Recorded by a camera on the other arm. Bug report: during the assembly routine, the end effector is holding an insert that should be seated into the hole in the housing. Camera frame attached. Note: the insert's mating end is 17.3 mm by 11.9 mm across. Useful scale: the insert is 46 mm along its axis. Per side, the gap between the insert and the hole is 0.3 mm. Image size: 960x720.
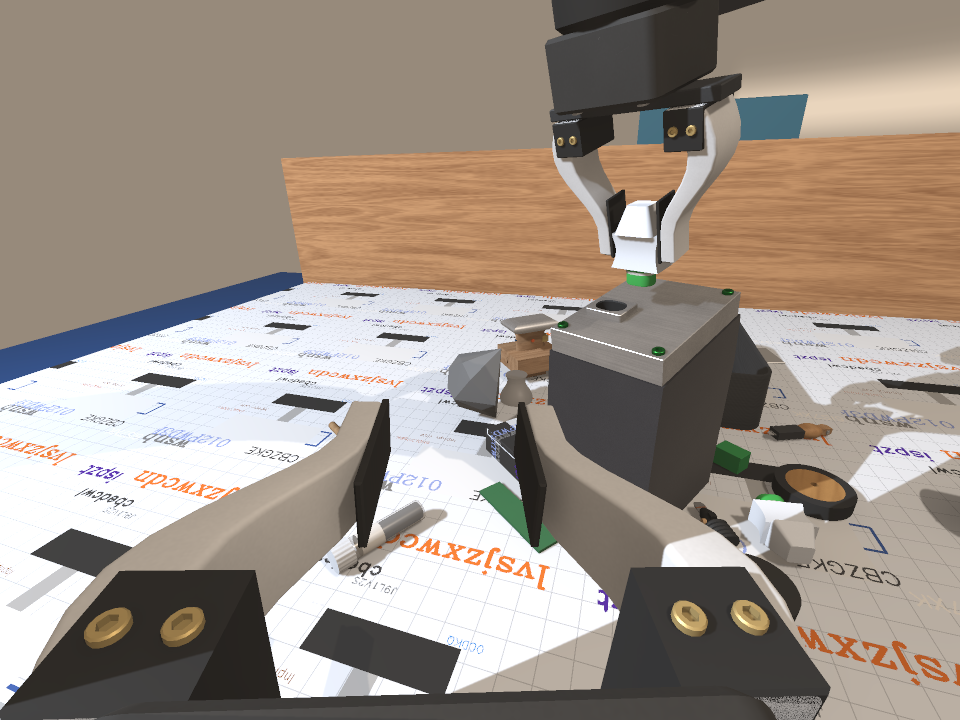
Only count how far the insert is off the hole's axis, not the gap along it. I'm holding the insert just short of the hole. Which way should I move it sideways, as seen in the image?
Left.
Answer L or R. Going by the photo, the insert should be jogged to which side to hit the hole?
L
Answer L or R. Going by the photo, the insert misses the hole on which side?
R
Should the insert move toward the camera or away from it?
toward
